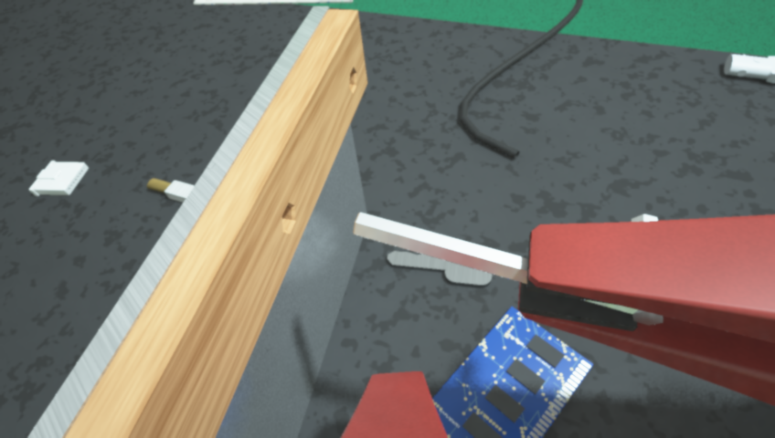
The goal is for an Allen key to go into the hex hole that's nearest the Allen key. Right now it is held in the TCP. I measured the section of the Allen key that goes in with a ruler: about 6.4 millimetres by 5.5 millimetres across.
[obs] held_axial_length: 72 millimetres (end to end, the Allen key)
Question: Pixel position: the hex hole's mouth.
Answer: (289, 218)

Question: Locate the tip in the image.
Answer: (356, 223)

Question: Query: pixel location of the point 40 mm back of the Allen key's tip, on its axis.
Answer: (518, 269)

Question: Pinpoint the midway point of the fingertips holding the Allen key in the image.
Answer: (524, 271)

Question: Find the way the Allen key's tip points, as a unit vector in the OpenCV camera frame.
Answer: [-0.95, -0.27, 0.16]

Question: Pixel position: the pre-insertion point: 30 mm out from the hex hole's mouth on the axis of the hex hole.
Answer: (405, 235)

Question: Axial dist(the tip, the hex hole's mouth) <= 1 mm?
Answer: No

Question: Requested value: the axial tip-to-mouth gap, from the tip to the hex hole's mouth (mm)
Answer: 17 mm

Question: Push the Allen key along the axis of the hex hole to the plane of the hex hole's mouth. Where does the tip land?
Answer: (292, 214)

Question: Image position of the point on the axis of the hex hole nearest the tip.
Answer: (354, 227)

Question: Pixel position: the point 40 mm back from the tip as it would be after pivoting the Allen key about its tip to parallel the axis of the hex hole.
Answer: (524, 247)

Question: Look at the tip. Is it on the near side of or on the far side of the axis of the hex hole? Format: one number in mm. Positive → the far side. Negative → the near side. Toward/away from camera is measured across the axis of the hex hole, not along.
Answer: 1

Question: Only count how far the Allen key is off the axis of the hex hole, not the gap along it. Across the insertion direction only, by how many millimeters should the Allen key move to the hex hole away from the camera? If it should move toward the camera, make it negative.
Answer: -1 mm

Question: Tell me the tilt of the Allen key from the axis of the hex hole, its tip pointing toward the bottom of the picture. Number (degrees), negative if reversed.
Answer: -8

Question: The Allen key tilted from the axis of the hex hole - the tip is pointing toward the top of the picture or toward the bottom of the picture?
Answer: Up

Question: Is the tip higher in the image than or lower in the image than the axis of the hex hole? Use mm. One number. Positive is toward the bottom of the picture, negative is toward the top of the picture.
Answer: -1

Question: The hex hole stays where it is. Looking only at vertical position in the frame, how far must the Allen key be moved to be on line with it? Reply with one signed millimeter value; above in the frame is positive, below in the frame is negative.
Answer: -1 mm

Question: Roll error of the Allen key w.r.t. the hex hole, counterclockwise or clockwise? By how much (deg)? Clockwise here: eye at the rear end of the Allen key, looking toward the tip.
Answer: Counterclockwise, 1°

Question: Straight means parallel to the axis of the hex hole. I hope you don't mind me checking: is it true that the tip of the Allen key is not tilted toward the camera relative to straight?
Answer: No

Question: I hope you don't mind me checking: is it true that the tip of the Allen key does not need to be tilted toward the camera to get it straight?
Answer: Yes

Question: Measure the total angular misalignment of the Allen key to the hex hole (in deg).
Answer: 8°
